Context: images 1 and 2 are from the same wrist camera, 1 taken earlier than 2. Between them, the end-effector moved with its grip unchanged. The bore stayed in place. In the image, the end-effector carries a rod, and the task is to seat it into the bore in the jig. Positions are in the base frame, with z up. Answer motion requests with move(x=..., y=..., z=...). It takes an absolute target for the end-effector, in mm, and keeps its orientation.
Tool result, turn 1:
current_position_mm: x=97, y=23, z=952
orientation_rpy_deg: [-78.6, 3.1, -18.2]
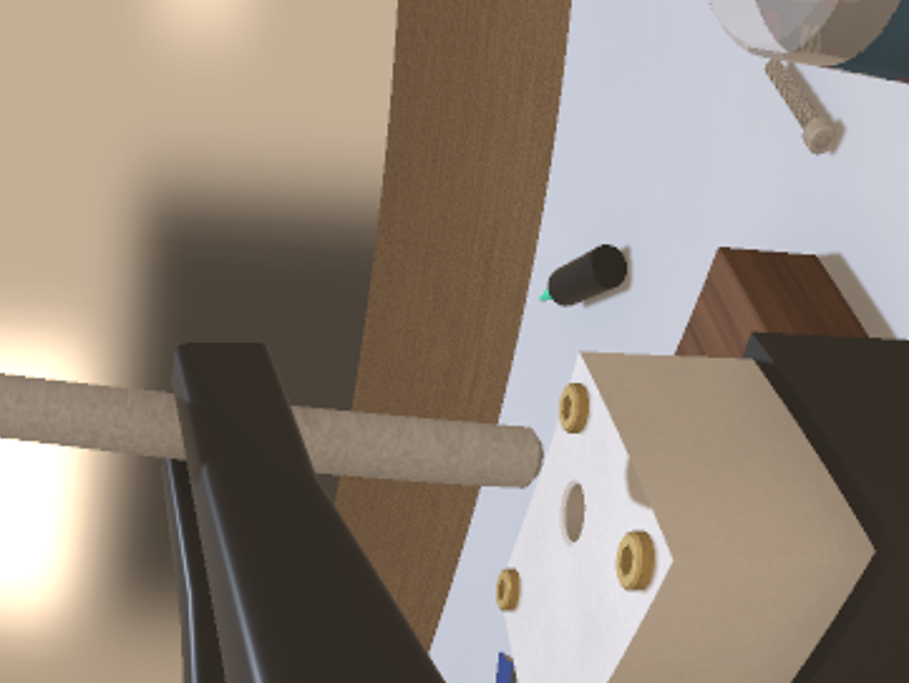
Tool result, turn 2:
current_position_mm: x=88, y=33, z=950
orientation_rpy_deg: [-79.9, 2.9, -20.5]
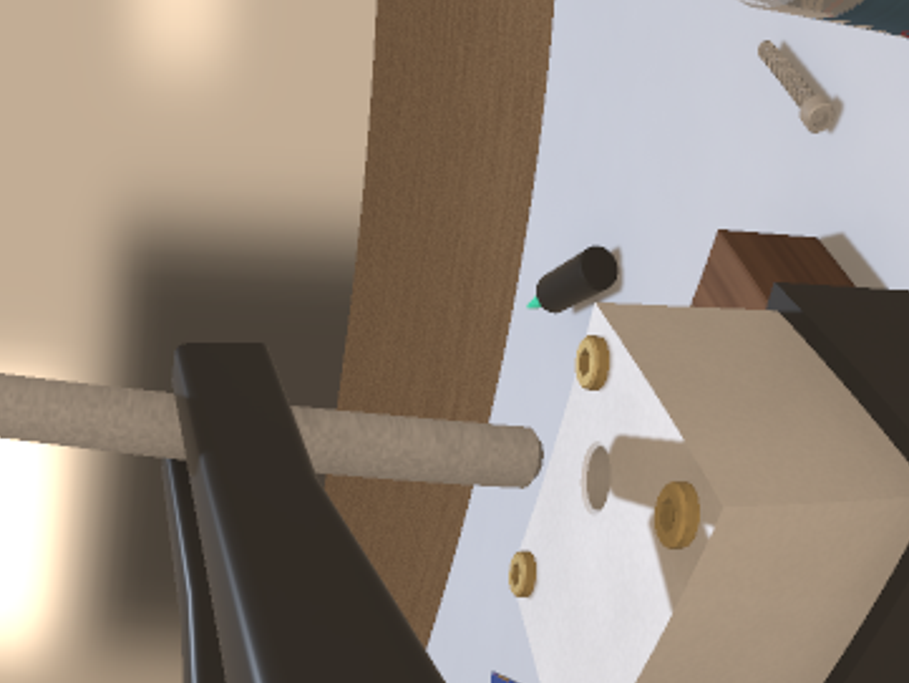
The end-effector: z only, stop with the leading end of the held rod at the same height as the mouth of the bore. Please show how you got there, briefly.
Now at x=88, y=33, z=950
Move by x=0, y=0, z=-9
x: 88 + 0 = 88
y: 33 + 0 = 33
z: 950 - 9 = 941
So: move(x=88, y=33, z=941)
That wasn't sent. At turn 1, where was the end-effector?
x=97, y=23, z=952
